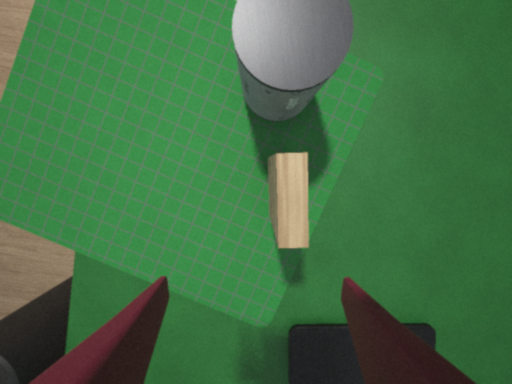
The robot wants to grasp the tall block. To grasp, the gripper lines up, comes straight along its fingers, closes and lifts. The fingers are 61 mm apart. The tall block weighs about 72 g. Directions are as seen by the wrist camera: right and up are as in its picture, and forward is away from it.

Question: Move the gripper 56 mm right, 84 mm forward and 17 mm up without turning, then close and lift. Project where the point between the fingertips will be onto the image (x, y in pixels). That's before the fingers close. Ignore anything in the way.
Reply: (343, 218)

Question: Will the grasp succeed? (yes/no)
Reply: no

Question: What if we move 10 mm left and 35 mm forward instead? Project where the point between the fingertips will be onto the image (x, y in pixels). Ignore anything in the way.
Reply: (233, 263)

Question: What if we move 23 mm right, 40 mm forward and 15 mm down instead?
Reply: (301, 291)

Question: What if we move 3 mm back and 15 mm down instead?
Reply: (255, 333)

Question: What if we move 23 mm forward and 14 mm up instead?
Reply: (255, 237)

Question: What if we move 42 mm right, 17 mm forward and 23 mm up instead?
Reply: (357, 216)

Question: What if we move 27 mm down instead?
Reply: (255, 363)

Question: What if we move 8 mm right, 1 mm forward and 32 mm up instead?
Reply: (277, 195)

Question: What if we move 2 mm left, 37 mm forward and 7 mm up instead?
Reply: (252, 247)
